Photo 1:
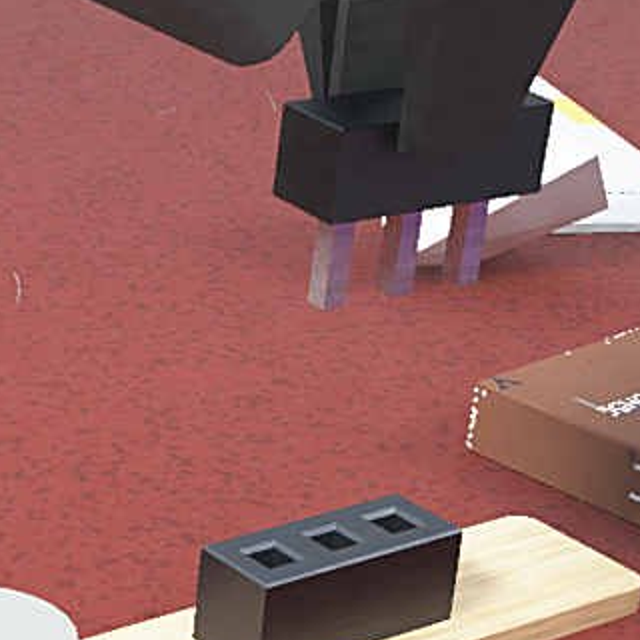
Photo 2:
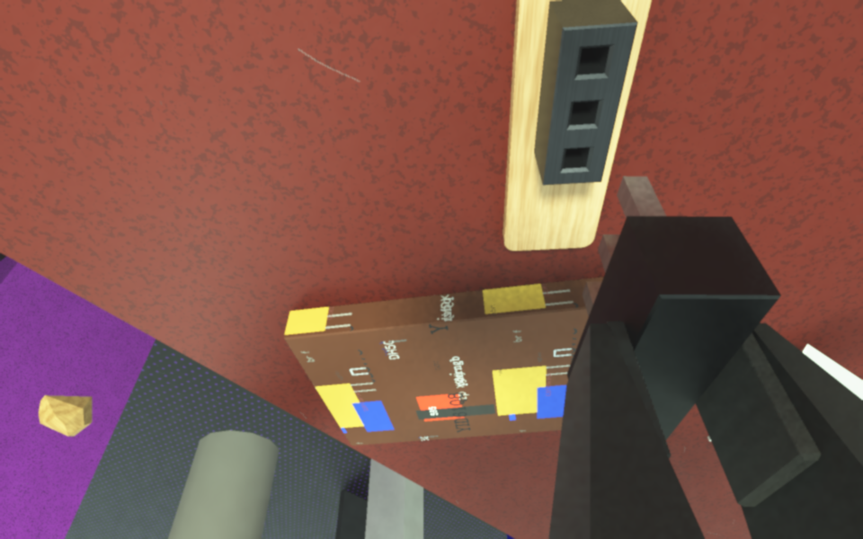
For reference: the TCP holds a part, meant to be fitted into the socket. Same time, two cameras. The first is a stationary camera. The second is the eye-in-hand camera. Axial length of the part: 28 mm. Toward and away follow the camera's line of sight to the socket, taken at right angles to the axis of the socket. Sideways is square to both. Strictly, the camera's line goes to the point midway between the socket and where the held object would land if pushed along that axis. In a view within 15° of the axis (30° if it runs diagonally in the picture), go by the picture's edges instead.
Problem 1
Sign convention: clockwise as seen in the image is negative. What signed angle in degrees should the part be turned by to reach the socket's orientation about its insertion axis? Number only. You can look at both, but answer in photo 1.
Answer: 3.8

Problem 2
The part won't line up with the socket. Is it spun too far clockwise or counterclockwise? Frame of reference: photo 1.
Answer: It's spun 3.8° too far clockwise.

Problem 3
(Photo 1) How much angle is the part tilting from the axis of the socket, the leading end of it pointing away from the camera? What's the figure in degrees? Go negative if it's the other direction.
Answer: 0.3

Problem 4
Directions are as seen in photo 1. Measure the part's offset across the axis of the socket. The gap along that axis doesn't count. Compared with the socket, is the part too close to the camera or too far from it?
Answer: Too close

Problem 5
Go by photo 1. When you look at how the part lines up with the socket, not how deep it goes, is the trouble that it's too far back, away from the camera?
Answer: No

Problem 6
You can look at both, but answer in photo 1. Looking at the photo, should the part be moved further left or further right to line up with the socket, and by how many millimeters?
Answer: Further left, 3.9 mm

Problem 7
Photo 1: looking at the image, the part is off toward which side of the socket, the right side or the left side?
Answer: the right side

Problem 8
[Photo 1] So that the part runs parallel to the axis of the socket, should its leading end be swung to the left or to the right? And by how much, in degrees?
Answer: Right, 0.8°

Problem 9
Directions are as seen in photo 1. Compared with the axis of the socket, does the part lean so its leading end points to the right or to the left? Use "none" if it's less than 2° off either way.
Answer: none
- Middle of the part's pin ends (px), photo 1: [393, 292]
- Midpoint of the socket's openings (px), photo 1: [334, 536]
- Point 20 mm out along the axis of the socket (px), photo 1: [349, 413]
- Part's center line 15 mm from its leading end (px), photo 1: [407, 191]
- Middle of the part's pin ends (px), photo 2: [610, 242]
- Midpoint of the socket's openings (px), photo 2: [584, 115]
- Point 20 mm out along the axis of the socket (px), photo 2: [607, 166]
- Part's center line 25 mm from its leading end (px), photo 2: [655, 367]
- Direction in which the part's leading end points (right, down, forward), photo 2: [0.01, -0.73, 0.69]
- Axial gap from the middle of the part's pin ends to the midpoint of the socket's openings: 0.0401 m
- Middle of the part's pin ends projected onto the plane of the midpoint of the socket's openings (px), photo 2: [565, 121]
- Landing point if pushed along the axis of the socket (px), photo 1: [360, 546]

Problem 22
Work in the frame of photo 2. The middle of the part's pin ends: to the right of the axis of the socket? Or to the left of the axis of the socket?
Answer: Left
